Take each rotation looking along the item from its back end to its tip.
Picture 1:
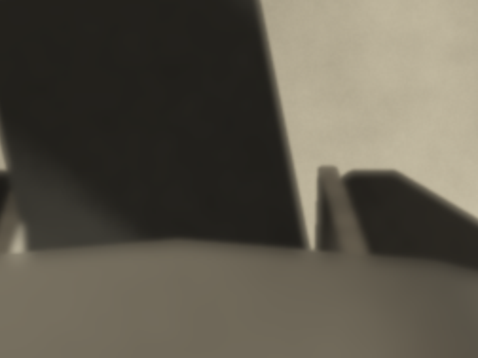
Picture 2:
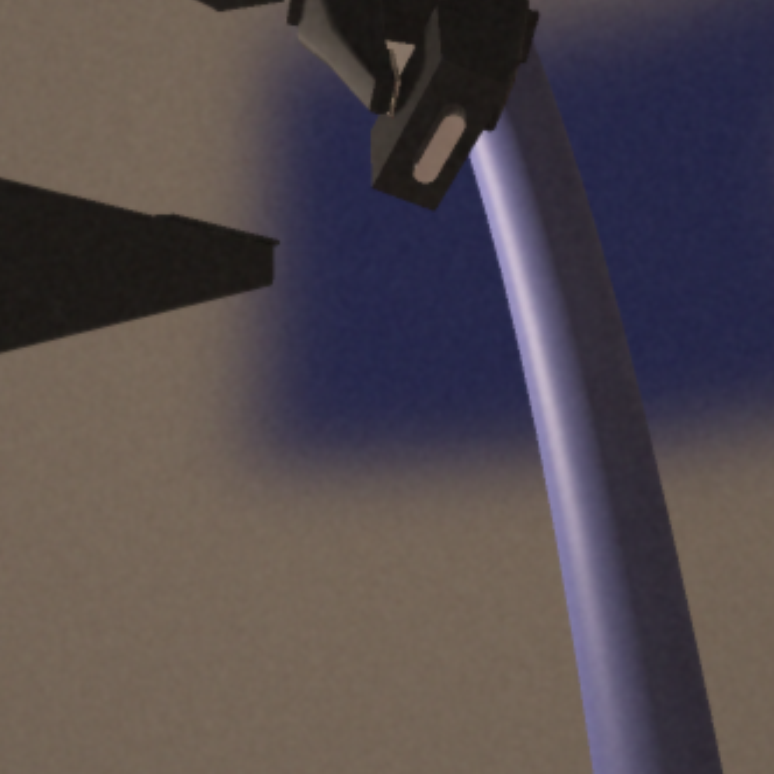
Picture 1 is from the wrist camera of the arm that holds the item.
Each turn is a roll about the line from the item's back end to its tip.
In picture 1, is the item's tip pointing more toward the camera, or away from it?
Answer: Away

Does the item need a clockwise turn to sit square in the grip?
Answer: Yes

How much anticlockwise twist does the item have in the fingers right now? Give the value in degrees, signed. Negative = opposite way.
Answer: +12

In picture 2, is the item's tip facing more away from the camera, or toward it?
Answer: Toward
